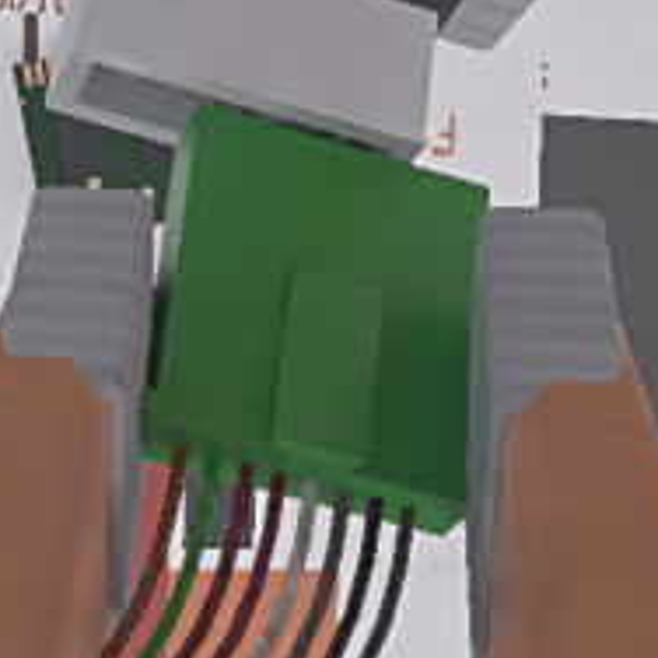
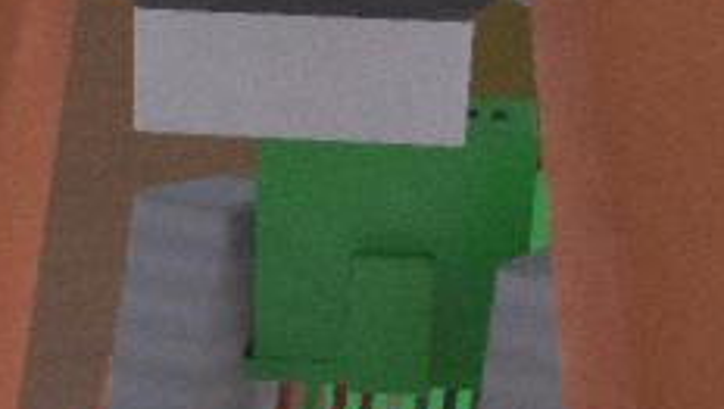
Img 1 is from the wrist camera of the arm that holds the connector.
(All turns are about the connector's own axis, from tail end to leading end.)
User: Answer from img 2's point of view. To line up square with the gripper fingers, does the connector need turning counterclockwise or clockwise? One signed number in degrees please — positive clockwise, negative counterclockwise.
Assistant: 19
